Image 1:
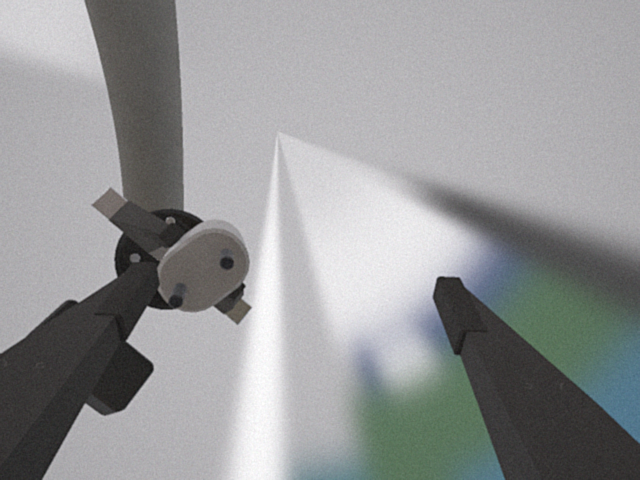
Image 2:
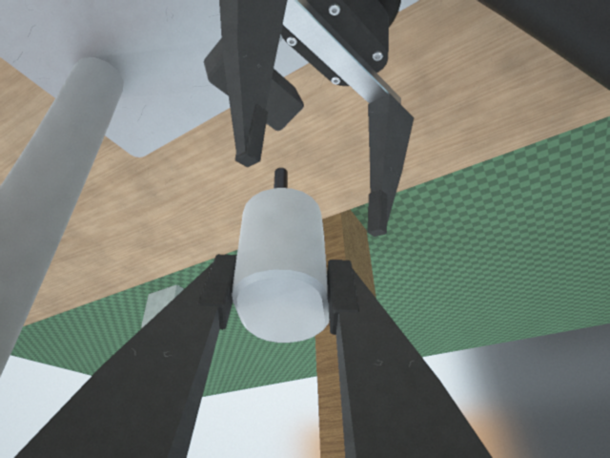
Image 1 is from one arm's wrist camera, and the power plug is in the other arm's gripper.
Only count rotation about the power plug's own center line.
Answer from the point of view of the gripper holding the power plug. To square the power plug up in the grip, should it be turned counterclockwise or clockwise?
Clockwise
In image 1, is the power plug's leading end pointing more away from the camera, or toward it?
Toward
